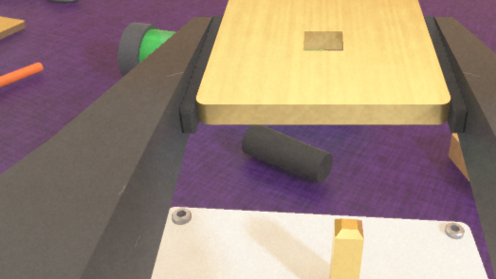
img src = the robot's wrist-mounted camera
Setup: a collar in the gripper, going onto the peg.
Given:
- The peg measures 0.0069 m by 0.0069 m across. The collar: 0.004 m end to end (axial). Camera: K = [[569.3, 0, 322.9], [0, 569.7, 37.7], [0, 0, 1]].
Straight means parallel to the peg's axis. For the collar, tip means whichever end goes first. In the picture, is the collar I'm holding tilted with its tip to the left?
No
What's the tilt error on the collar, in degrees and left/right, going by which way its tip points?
3° right
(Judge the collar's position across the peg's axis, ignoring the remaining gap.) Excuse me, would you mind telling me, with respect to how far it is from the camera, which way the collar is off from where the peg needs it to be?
Too near the camera
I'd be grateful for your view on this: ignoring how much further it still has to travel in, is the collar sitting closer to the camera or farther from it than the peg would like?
closer
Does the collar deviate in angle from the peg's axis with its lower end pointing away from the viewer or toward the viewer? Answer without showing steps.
away
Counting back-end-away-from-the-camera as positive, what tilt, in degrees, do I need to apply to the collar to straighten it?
8 degrees
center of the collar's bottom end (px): (323, 59)
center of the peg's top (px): (349, 224)
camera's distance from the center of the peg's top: 14.5 cm
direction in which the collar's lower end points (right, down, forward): [0.00, 0.87, 0.49]
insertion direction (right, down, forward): [-0.07, 0.93, 0.37]
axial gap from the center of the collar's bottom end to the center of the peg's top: 46 mm
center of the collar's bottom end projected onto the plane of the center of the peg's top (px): (309, 240)
